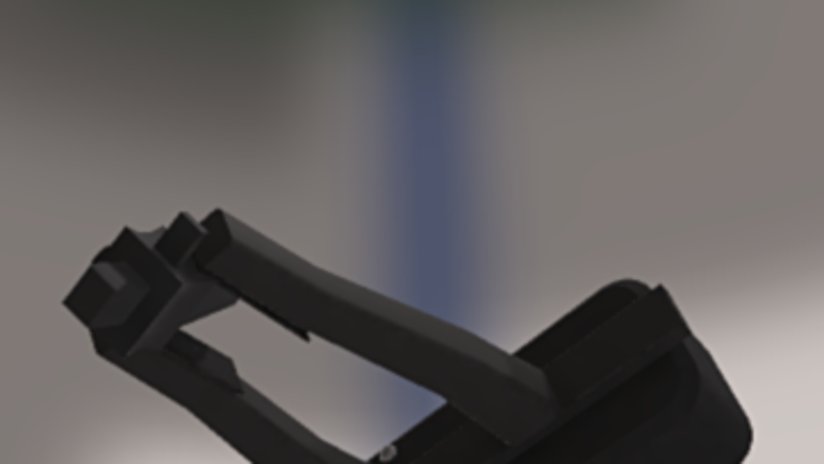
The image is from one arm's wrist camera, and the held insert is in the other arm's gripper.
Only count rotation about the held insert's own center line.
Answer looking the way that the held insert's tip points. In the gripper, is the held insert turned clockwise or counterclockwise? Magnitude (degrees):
9.9 degrees clockwise
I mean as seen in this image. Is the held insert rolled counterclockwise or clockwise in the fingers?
counterclockwise
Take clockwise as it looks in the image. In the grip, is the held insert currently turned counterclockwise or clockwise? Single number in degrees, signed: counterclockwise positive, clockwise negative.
9.9
